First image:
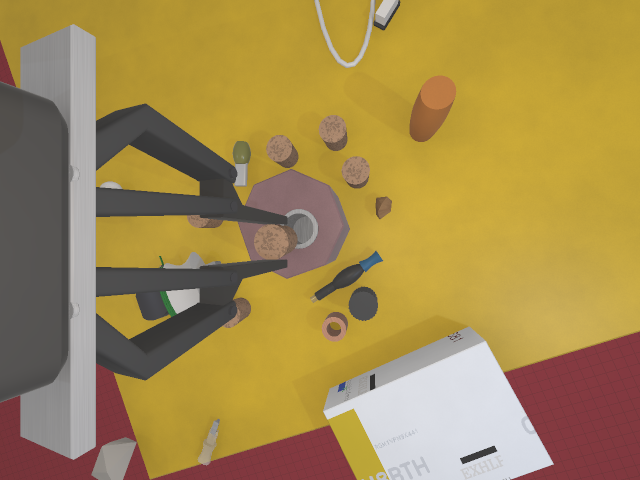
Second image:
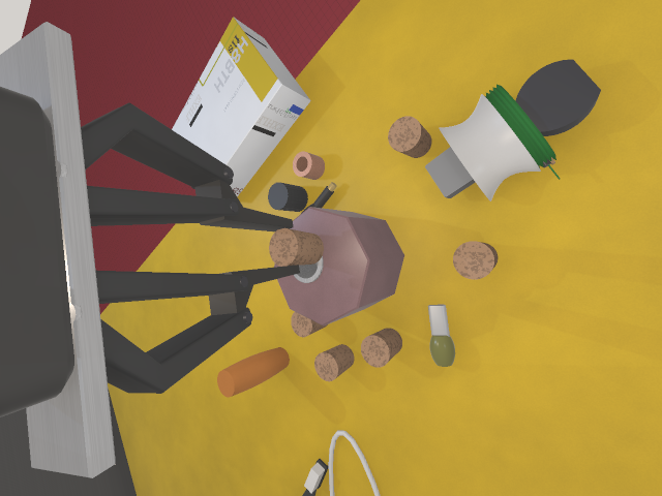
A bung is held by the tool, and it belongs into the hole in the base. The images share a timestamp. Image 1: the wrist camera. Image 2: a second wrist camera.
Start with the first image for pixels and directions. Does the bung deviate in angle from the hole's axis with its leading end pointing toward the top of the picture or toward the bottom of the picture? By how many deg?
4° up

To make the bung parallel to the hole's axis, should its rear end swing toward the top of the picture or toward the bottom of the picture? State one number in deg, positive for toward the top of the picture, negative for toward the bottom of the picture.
4

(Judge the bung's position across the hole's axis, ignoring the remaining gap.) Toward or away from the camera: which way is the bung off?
Away from the camera

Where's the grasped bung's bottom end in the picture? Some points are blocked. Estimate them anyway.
(283, 239)

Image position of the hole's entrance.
(298, 228)

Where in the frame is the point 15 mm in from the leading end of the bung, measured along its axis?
(277, 241)

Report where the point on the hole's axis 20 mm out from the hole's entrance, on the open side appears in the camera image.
(290, 227)

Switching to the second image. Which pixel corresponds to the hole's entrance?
(304, 262)

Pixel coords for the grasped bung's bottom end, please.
(311, 248)

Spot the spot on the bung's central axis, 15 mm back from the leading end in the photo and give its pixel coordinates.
(296, 248)

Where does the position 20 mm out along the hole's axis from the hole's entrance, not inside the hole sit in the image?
(284, 264)

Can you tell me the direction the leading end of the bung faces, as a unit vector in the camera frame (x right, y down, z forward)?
[0.57, 0.04, 0.82]

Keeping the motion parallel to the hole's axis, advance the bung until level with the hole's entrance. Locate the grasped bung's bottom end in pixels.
(314, 248)

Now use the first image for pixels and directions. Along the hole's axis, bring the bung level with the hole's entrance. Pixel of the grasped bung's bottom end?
(285, 239)

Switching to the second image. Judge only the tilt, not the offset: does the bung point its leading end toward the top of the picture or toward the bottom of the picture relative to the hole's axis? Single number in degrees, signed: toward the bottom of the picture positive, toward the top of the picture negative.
4
